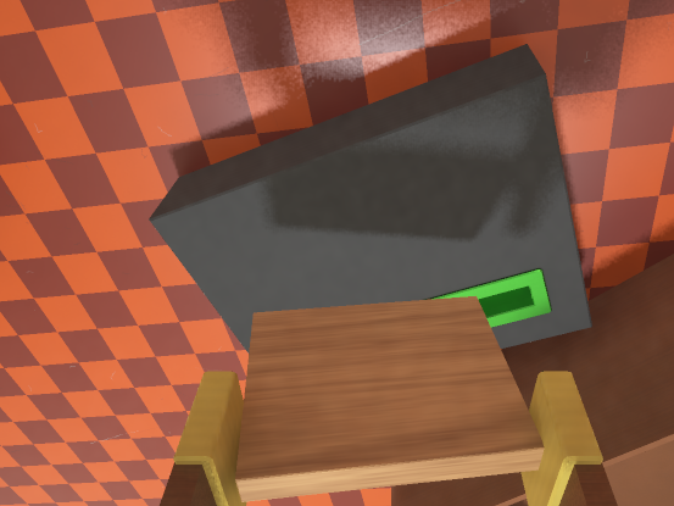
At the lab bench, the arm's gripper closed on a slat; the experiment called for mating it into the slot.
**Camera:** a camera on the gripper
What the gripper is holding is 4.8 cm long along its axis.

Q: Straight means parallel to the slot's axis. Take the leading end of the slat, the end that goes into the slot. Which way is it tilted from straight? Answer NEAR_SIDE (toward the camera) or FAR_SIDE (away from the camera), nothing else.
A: FAR_SIDE
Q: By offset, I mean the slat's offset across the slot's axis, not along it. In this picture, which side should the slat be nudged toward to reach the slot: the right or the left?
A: It should be nudged toward the right.
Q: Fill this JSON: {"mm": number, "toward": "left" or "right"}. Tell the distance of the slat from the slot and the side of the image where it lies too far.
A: {"mm": 20.4, "toward": "left"}
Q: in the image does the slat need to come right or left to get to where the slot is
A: right
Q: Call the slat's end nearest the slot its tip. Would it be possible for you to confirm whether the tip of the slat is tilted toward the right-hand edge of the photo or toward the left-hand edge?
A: It is tilted toward the left-hand edge.
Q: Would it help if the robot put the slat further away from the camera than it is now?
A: Yes
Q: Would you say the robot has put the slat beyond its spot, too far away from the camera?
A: No
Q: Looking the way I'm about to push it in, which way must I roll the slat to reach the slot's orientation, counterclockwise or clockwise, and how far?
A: Counterclockwise, 21°.
